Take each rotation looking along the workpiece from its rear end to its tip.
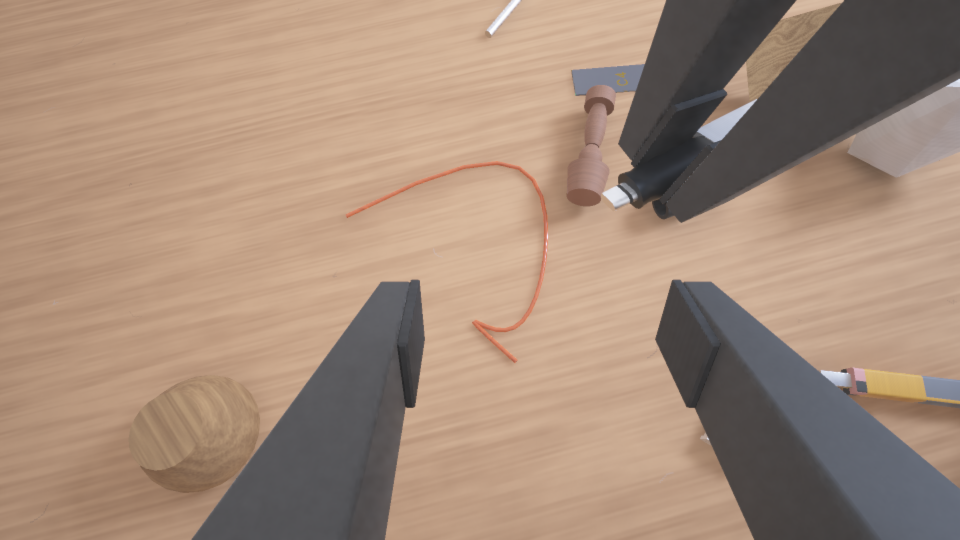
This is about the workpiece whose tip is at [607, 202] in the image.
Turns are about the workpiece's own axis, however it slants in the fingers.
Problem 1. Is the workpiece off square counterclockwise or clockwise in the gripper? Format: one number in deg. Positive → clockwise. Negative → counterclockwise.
23
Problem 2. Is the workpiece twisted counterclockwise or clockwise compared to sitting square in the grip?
Clockwise
